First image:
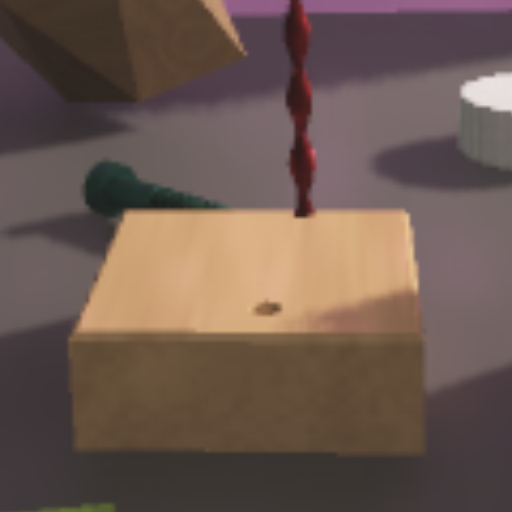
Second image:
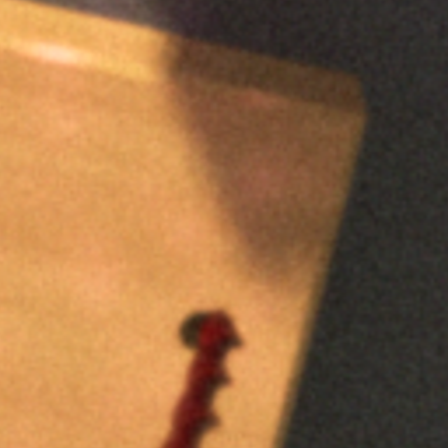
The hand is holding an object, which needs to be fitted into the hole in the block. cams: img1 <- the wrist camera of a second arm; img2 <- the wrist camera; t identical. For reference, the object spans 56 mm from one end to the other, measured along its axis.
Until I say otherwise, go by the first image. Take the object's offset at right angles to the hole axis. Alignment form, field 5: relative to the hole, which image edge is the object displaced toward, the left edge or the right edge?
Right edge
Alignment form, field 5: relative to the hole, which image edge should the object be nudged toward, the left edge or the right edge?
Left edge
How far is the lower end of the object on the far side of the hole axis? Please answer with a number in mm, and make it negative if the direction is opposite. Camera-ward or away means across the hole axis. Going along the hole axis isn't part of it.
-1
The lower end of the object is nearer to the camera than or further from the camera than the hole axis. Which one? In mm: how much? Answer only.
1 mm nearer
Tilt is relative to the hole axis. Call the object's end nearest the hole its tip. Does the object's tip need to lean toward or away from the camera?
It needs to lean away from the camera.
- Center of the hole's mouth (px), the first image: (266, 308)
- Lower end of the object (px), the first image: (304, 216)
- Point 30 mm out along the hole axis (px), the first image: (261, 66)
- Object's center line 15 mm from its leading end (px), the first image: (298, 90)
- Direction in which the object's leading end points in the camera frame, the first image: [0.05, 0.98, 0.19]
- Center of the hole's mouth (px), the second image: (203, 336)
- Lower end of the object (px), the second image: (225, 327)
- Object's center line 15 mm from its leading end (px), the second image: (201, 403)
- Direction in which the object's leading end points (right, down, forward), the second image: [0.14, -0.33, 0.93]
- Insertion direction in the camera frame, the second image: [0.05, -0.32, 0.95]
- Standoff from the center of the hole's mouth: 12 mm
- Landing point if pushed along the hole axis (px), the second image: (227, 278)
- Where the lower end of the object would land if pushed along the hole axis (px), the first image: (305, 311)
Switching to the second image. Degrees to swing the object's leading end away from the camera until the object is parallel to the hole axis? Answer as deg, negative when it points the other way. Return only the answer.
1
